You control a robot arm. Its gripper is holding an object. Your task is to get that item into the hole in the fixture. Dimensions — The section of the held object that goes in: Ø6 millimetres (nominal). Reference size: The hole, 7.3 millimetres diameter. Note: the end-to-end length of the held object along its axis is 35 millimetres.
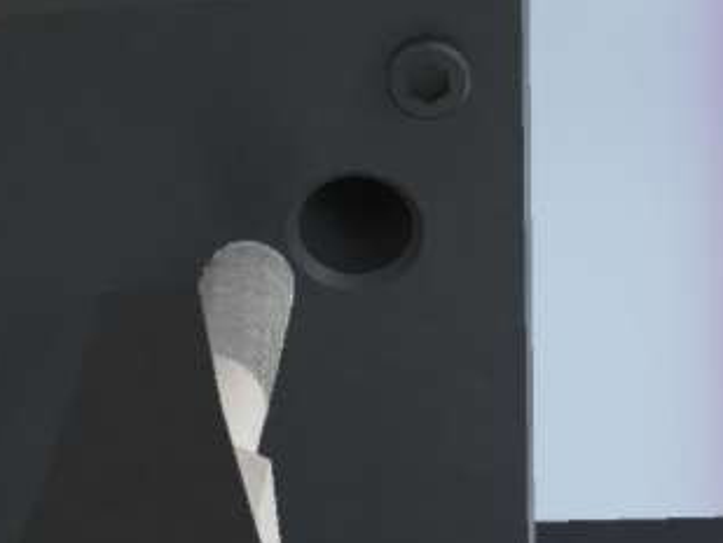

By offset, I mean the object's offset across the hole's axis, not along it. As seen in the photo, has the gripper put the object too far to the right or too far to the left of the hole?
It has put it too far to the left.

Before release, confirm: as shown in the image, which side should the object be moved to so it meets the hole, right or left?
Right

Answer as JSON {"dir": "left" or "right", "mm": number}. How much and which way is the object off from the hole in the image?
{"dir": "left", "mm": 6.3}

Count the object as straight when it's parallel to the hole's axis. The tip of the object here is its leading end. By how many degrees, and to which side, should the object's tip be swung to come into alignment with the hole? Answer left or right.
2.5 degrees, left

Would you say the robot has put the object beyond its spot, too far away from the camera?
Yes

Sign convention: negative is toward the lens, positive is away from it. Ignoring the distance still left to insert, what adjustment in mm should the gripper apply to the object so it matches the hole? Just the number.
-1.7

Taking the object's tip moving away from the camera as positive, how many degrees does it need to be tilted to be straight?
-10.7°

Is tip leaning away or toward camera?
away

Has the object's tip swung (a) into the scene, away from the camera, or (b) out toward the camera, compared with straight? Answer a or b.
a
